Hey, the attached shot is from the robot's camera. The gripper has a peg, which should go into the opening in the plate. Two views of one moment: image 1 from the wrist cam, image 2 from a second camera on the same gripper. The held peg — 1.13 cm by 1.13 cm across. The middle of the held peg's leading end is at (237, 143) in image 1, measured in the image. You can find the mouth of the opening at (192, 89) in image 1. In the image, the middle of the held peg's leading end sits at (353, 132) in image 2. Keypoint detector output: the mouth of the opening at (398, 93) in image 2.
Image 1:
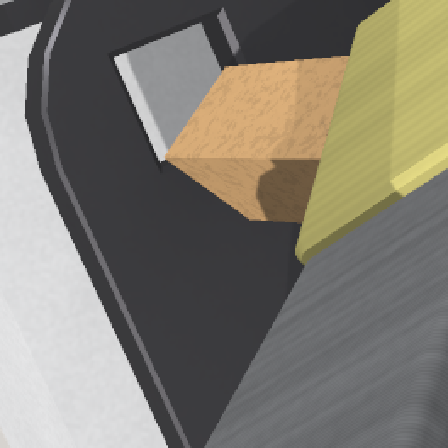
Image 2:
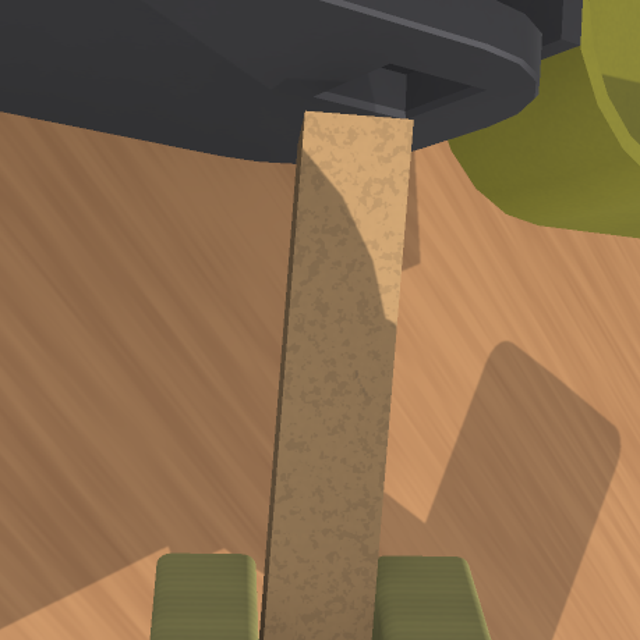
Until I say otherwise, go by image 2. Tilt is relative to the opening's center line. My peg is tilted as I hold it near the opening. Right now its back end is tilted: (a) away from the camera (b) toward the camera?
b

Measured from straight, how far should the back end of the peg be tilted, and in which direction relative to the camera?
2°, away from the camera

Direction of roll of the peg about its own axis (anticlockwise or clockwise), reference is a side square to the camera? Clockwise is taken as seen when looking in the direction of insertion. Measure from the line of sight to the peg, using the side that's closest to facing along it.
clockwise

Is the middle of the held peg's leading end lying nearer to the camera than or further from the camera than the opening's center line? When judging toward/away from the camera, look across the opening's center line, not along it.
nearer

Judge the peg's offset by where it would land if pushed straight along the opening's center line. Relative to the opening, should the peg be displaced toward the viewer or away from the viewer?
Away from the viewer

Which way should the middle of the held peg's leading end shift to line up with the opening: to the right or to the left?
right

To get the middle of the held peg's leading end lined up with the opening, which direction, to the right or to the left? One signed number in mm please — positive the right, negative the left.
4.8

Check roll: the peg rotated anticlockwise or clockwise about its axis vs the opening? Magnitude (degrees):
anticlockwise, 31°

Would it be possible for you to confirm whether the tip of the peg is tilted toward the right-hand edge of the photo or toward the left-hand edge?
It is tilted toward the right-hand edge.
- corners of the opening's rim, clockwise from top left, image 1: (115, 57), (220, 15), (264, 120), (164, 166)
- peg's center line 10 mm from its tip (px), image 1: (285, 143)
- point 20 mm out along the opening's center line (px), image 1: (284, 72)
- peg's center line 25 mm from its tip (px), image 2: (334, 362)
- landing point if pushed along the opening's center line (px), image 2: (355, 80)
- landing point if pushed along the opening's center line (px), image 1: (213, 146)

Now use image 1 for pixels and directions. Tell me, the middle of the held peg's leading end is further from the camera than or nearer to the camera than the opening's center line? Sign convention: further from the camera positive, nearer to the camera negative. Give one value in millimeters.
1.2

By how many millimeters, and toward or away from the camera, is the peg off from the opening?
1.2 mm away from the camera.

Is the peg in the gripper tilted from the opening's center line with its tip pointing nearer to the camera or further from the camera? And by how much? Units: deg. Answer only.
0°
